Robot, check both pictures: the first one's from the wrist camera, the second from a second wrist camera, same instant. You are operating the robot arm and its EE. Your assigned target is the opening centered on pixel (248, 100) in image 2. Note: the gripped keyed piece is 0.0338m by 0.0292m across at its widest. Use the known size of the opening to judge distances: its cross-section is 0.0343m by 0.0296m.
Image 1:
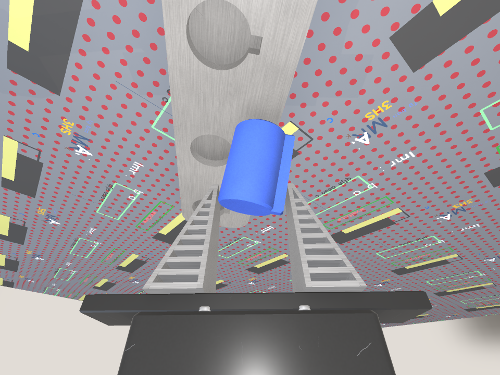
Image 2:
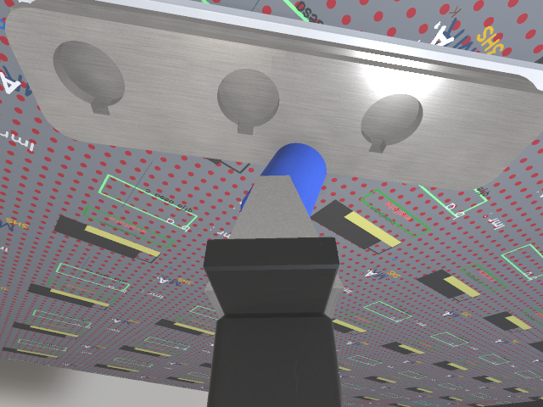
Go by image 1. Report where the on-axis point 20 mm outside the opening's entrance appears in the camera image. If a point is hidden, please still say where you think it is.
(207, 173)

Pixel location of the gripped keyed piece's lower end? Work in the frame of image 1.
(260, 133)

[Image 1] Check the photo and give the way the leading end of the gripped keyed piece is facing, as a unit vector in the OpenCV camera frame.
[0.19, -0.92, 0.33]

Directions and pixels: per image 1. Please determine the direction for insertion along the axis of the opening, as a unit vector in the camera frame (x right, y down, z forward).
[0.04, -0.78, 0.62]

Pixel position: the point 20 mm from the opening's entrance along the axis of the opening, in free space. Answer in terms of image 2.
(245, 123)

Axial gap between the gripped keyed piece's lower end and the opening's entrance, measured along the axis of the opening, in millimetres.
11.0 mm

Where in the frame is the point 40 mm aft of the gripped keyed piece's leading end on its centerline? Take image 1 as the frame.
(246, 199)

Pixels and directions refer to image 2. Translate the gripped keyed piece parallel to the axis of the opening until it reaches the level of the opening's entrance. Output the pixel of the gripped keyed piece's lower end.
(298, 154)

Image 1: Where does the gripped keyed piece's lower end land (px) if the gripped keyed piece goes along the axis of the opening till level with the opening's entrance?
(261, 121)

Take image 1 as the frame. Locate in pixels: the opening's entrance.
(212, 151)

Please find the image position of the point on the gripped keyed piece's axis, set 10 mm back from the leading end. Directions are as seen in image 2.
(294, 177)

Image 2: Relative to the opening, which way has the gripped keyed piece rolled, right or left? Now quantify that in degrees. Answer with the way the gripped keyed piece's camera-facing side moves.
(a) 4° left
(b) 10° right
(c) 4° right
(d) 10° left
d

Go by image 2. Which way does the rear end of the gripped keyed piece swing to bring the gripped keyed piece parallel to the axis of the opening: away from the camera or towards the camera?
Away

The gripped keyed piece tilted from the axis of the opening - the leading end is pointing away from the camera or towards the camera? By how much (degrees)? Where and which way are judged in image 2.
Away, 9°

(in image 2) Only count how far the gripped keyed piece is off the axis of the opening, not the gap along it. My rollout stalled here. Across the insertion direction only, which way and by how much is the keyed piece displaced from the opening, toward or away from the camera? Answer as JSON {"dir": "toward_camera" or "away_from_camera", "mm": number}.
{"dir": "away_from_camera", "mm": 31.9}

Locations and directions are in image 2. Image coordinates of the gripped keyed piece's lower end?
(299, 167)
